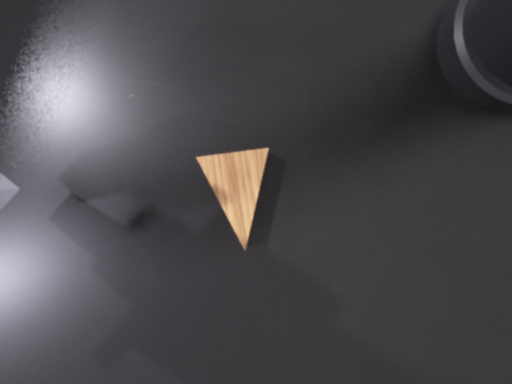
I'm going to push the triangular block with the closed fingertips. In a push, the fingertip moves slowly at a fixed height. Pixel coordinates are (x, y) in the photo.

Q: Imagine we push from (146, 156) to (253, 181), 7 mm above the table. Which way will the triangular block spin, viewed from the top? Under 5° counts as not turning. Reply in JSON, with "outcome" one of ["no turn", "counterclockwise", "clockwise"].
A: {"outcome": "clockwise"}
